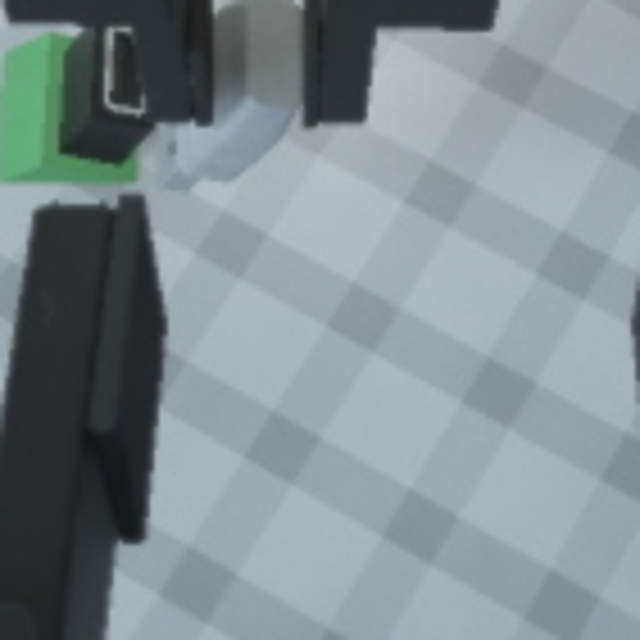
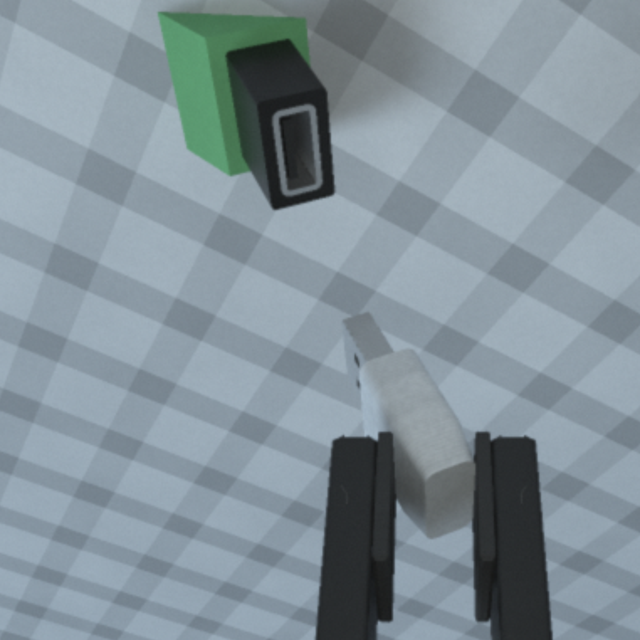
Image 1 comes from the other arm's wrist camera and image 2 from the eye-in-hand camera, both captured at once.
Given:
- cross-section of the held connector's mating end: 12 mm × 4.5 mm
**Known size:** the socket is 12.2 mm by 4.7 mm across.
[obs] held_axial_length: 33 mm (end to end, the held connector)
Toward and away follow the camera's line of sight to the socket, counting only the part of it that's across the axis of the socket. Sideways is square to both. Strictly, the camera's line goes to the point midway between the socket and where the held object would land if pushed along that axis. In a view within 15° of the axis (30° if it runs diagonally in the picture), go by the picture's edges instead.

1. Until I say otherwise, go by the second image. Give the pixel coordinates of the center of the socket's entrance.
[298, 151]
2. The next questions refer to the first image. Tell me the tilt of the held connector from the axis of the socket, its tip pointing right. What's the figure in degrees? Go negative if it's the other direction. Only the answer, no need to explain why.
-0.2
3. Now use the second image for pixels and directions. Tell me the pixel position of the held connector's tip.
[357, 344]
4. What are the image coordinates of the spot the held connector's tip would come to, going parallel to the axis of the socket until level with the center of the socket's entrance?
[312, 264]
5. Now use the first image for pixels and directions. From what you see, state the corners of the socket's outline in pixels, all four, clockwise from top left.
[113, 29], [143, 36], [139, 110], [109, 103]
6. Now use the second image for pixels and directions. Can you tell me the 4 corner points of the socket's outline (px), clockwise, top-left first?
[278, 116], [309, 109], [316, 183], [287, 191]
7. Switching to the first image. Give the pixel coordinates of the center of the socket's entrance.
[126, 69]
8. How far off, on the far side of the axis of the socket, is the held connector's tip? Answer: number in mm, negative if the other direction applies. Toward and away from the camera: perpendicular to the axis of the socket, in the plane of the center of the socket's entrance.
-16.9
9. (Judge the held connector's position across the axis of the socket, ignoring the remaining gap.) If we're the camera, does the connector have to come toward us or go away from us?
away from us
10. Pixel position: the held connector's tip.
[172, 149]
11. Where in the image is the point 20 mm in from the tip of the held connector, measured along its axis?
[231, 92]
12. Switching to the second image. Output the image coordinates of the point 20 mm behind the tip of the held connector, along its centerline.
[411, 434]
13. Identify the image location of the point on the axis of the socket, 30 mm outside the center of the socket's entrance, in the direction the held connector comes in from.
[376, 274]
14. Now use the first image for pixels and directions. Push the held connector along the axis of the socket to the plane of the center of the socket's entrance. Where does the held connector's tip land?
[121, 200]
